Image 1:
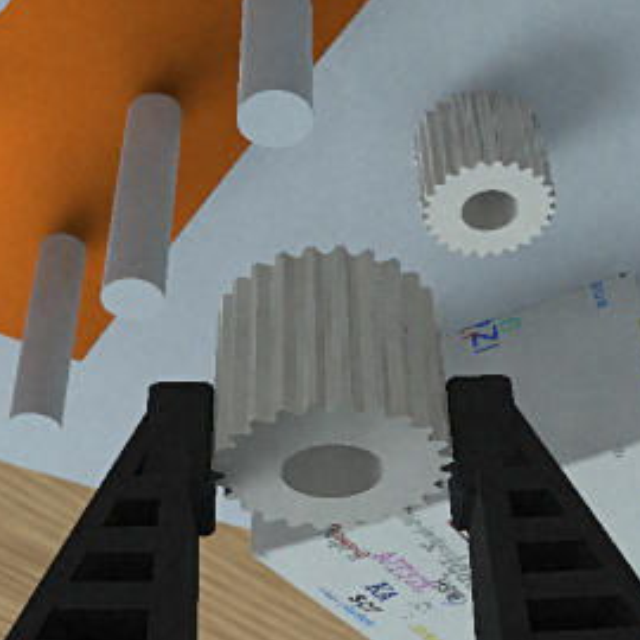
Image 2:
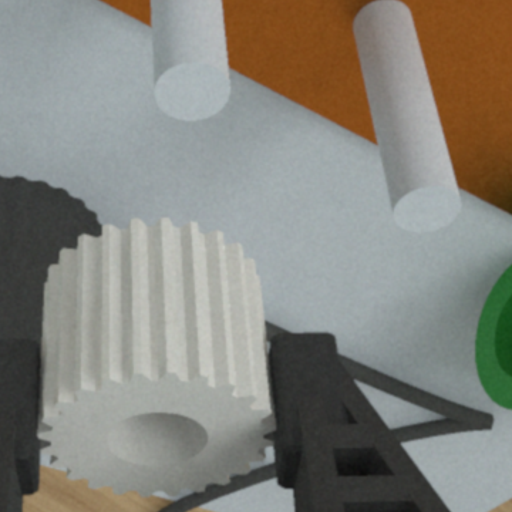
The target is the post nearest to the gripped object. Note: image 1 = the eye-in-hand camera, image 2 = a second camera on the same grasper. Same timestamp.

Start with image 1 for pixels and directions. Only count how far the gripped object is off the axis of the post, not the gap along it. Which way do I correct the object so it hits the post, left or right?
left
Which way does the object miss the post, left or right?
right
